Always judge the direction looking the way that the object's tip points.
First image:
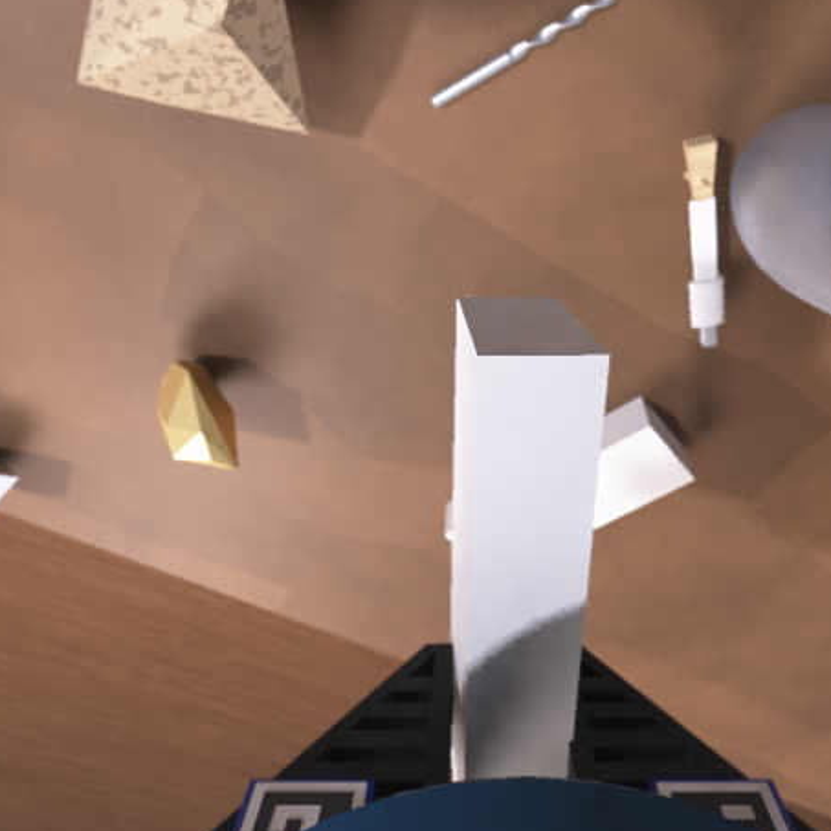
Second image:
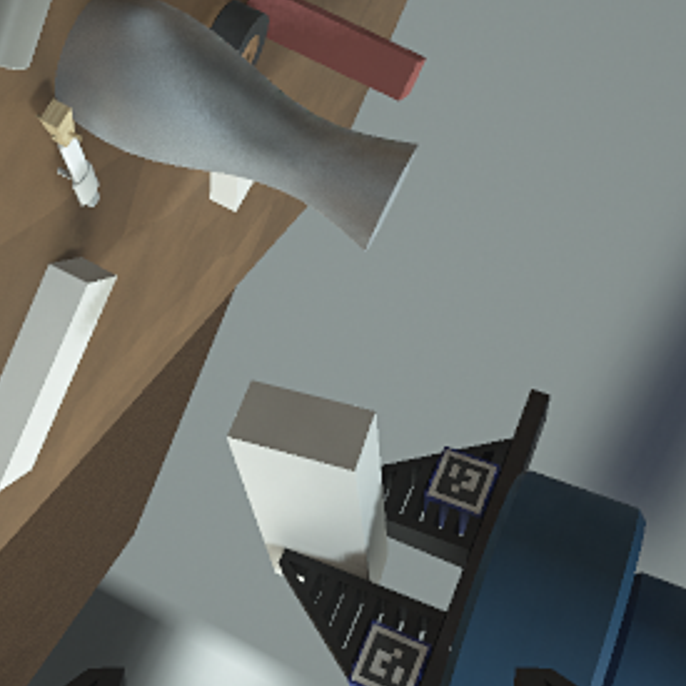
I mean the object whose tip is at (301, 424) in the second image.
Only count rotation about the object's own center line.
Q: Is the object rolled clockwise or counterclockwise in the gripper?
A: clockwise

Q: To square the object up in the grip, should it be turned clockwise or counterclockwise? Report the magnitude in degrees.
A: counterclockwise, 6 degrees
